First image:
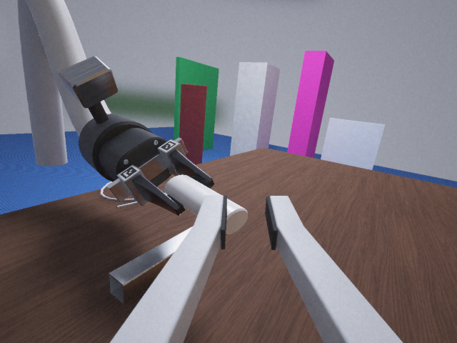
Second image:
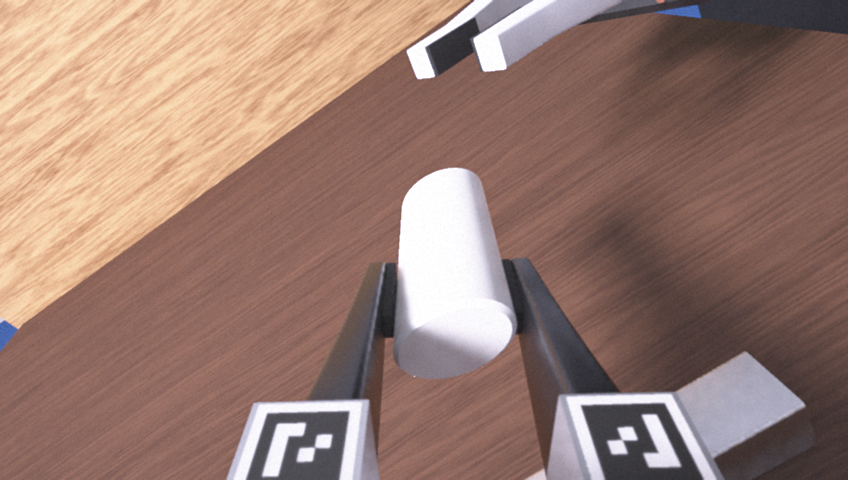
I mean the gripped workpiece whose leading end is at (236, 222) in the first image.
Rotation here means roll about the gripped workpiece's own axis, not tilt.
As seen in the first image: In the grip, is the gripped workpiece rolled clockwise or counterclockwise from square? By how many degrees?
29.9° clockwise
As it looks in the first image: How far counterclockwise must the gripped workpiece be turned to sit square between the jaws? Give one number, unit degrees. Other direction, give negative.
29.9
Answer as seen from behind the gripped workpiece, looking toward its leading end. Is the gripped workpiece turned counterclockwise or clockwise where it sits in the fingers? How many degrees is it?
29.9° counterclockwise
